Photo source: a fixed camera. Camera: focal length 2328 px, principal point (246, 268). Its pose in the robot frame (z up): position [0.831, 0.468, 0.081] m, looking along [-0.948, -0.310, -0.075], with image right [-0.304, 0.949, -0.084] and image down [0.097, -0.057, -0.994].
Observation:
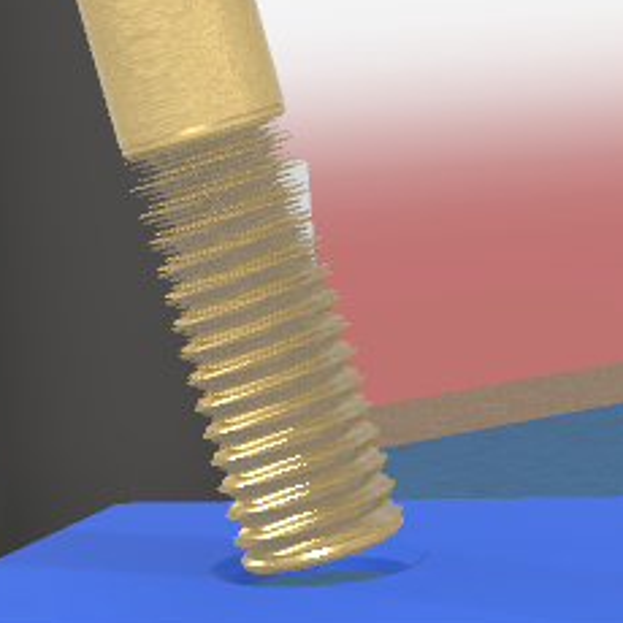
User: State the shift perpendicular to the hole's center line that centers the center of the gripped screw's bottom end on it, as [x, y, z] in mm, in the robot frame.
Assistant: [-0.8, -1.0, 0.0]
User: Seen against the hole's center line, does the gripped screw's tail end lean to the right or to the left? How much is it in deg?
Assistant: Left, 11°
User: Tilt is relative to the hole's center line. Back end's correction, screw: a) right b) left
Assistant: a
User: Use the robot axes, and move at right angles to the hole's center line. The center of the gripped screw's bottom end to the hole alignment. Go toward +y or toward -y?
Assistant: -y
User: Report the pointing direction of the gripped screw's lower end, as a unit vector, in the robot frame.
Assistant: [-0.06, 0.19, -0.98]
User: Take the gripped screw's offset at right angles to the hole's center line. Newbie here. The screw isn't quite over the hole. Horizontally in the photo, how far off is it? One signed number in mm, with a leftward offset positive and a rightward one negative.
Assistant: -1 mm
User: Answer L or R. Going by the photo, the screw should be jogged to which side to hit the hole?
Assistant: L
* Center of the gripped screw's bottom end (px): (324, 546)
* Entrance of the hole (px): (319, 562)
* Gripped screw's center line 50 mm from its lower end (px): (202, 126)
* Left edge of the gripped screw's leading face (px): (248, 568)
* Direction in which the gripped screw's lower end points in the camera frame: [0.28, 0.96, 0.07]
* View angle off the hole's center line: 78°
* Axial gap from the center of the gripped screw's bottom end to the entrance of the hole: 2 mm
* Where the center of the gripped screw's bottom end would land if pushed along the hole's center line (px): (325, 563)
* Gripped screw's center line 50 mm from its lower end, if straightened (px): (288, 111)
